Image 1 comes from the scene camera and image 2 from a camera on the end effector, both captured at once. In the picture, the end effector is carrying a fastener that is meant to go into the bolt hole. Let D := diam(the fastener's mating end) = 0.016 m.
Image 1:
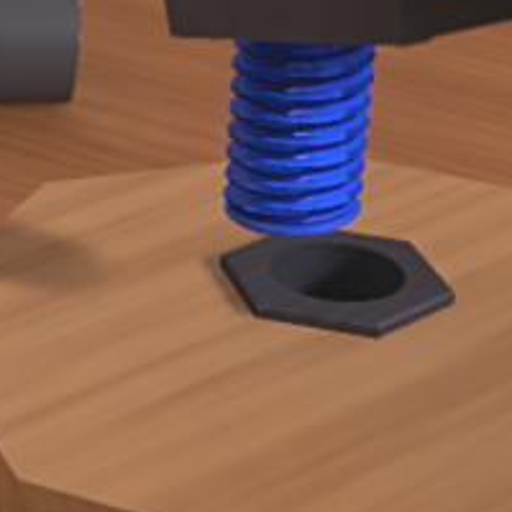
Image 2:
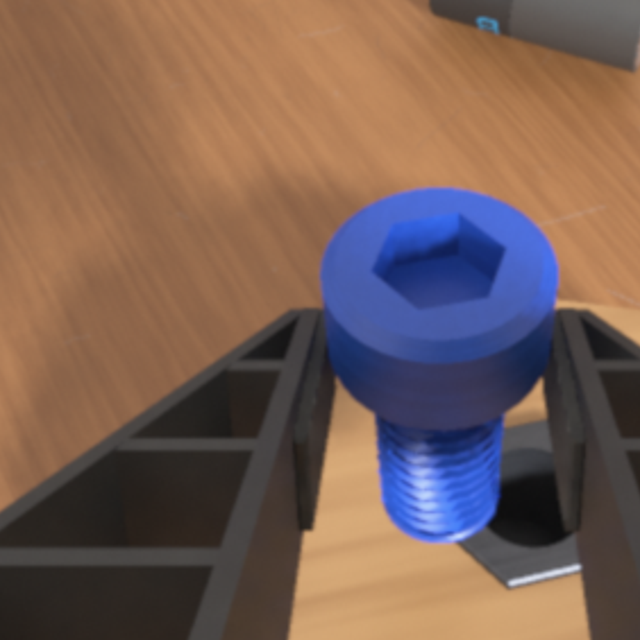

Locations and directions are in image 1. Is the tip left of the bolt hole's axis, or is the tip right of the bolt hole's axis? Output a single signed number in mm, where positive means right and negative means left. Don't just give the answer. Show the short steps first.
Tip at (290,211), bolt hole at (336,271)
Gap along the axis ≈ 13.8 mm
Pushed straight in, it lands at (274,318)
Its miss has a component of 53.9 px left
Scale that way ≈ 8.31 px/mm
Offset = 53.9 / 8.31 = 6.5 mm
=> -6.5
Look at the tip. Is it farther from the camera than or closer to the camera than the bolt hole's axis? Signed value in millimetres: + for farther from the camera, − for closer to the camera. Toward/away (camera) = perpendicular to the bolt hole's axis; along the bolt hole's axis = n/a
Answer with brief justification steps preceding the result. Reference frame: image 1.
Image 1: tip at (290,211), bolt hole at (336,271)
Image 2: tip at (439,494), bolt hole at (530,496)
Let g be the gap along the axis, d the offset away from image 1's camera, and s the offset to the right in image 1
s ≈ -6.5 mm
In image 1 it looks 6.2 mm out along the axis: 0.91 g + 0.43 d + 0.01 s = 6.2
In image 2 it looks -2.5 mm out along the axis: 0.5 g + 0.79 d - 0.35 s = -2.5
Solving: g = 13.9 mm, d = -14.8 mm
=> -14.8
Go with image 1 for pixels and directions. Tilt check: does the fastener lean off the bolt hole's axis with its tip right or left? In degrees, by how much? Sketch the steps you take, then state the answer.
Tip at (290,211)
10 mm back along its center line: (297,128)
If it were straight, that would be at (303,128)
The difference has a component of 5.9 px left
At about 9.03 px/mm, that's 5.9 / 9.03 = 0.7 mm
Its upper end leans asin(0.7 / 10) = 4° that way, so its tip points right
=> 4° right
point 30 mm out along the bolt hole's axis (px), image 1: (376,35)
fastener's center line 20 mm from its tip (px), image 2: (439,406)
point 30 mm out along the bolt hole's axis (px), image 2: (557,381)
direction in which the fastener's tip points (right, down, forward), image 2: [0.00, 0.61, 0.79]
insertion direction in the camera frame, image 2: [-0.05, 0.57, 0.82]
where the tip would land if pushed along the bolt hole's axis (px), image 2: (434,541)
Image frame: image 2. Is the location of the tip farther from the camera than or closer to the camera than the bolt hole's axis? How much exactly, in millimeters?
10.1 mm closer
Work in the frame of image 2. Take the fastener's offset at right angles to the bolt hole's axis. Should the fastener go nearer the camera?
No
